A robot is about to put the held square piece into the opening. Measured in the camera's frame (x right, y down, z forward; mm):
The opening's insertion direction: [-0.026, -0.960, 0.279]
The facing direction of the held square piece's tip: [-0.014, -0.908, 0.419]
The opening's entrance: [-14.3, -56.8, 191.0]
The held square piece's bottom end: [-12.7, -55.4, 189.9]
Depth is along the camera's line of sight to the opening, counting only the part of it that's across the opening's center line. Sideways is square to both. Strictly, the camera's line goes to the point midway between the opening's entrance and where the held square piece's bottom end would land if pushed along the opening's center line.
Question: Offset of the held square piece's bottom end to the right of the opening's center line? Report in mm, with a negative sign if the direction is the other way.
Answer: 1.5
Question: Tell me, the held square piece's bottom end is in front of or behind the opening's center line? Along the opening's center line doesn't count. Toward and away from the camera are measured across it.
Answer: in front
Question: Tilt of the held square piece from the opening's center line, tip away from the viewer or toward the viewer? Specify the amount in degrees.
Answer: away, 9°
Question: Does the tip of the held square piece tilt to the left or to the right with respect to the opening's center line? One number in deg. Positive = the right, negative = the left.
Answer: 1
